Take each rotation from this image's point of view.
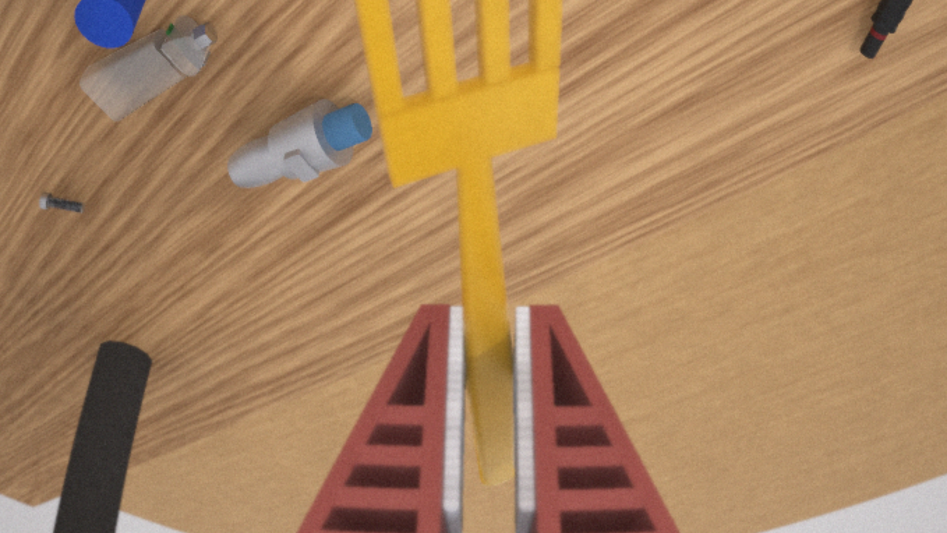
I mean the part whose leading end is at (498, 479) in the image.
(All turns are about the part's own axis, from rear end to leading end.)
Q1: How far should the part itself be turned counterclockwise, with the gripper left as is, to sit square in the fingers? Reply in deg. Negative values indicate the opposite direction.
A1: -21
